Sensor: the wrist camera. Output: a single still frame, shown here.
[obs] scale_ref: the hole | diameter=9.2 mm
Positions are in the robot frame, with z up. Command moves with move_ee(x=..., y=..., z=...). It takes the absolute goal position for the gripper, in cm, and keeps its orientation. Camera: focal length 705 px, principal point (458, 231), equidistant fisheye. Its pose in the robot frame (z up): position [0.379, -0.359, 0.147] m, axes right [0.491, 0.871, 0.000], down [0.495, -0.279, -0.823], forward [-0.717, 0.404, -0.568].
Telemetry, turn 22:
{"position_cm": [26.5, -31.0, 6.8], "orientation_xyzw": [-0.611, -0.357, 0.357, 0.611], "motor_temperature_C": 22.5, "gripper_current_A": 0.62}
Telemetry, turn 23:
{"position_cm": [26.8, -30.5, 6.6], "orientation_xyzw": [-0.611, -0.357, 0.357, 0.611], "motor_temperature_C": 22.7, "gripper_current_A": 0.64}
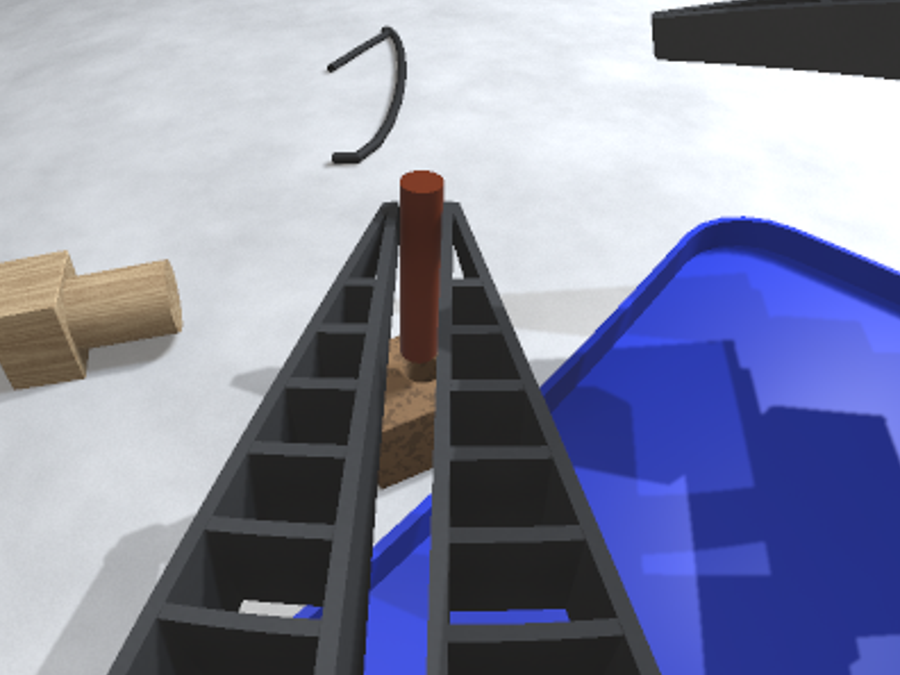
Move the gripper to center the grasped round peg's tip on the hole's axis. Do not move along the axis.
move_ee(x=26.7, y=-30.4, z=6.6)

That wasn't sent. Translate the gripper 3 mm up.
move_ee(x=26.8, y=-30.5, z=6.9)
